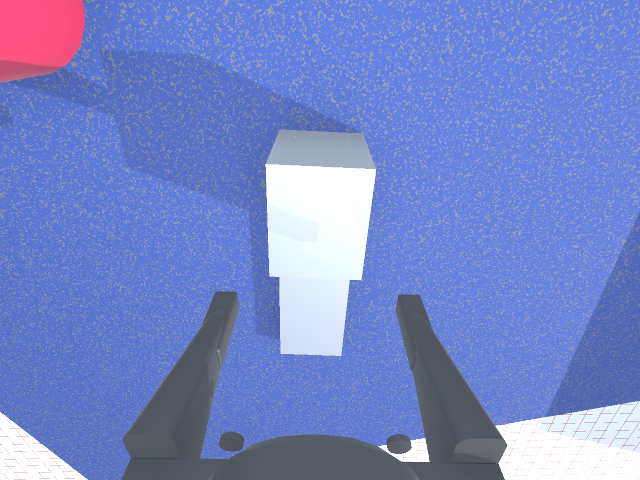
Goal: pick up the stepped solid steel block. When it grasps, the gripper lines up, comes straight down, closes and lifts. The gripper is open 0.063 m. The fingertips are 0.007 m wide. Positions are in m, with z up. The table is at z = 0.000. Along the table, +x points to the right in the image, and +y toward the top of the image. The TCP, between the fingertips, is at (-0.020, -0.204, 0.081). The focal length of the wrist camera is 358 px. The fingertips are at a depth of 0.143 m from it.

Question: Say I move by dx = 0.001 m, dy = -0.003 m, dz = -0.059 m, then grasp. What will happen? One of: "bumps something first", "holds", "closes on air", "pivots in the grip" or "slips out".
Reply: holds
